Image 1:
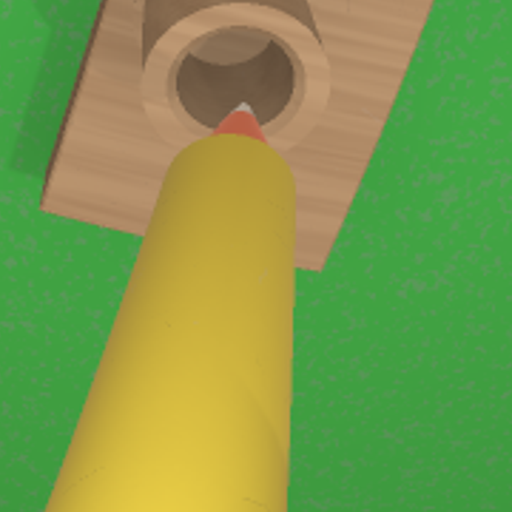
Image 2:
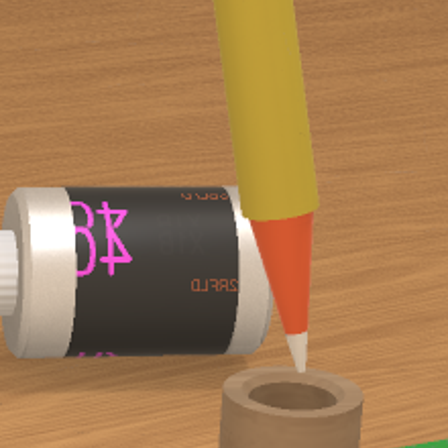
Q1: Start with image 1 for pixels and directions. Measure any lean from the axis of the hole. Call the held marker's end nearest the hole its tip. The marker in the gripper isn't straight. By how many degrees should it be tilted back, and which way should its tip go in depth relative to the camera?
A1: 11°, tip toward the camera
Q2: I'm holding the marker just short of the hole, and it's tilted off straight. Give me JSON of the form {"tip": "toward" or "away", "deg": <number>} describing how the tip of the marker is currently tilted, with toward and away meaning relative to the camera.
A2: {"tip": "away", "deg": 11}
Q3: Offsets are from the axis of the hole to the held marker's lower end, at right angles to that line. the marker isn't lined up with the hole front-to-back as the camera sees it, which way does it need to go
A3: forward, toward the camera
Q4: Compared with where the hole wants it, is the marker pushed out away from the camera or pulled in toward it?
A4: Pushed out
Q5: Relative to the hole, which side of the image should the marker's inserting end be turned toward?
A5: Left
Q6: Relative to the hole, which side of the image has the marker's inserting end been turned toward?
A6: Right
